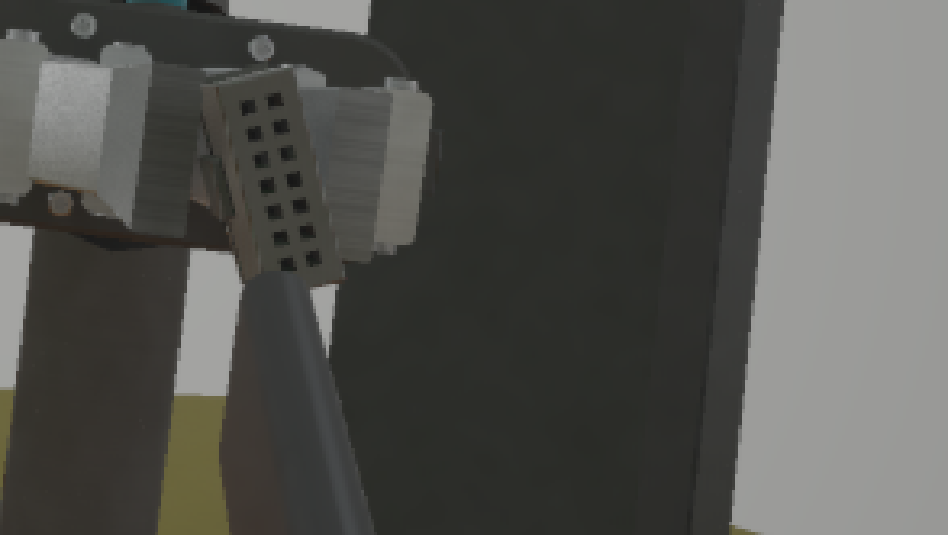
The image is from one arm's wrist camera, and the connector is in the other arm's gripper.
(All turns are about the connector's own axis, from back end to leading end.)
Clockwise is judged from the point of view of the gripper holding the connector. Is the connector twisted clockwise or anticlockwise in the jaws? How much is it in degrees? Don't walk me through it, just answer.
clockwise, 21.4 deg
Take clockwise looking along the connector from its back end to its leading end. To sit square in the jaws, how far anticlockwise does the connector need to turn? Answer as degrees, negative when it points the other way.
21.4
